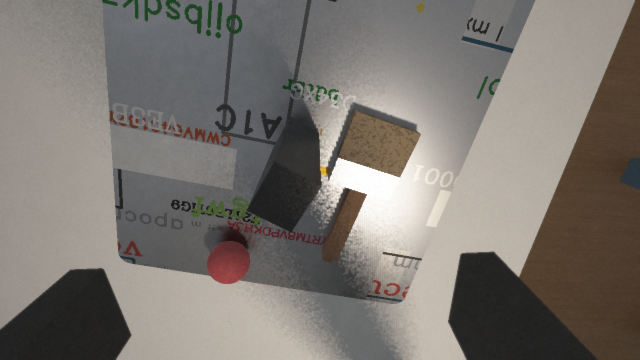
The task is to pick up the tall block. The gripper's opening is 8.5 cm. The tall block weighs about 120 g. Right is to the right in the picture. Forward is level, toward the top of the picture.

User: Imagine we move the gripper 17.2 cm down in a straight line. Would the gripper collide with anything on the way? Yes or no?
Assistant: No
